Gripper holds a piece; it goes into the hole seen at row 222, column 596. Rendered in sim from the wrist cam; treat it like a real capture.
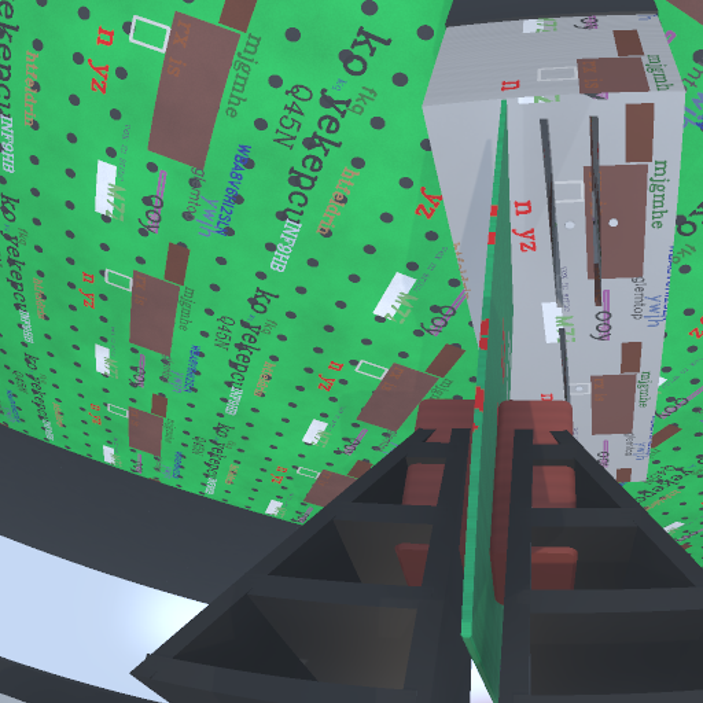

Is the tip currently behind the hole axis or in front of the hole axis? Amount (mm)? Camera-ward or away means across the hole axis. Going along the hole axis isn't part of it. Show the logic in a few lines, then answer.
Tip at (508, 218), hole at (596, 222)
Gap along the axis ≈ 10.6 mm
Pushed straight in, it lands at (510, 186)
Its miss has a component of 37.6 px toward the viewer
Scale that way ≈ 3.61 px/mm
Offset = 37.6 / 3.61 = 10.4 mm
Final answer: in front, 10.4 mm
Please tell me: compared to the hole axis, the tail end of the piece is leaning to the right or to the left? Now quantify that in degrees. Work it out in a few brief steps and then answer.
Tip at (508, 218)
50 mm back along its center line: (496, 439)
If it were straight, that would be at (495, 439)
The difference has a component of 1.3 px to the right
At about 6.74 px/mm, that's 1.3 / 6.74 = 0.2 mm
Its tail end leans asin(0.2 / 50) = 0° that way
Final answer: 0°
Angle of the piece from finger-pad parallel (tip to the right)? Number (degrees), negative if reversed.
0
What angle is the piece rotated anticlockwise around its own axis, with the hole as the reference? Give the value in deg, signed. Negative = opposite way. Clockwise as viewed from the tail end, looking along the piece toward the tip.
-5
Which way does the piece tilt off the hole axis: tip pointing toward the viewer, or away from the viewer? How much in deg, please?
0°
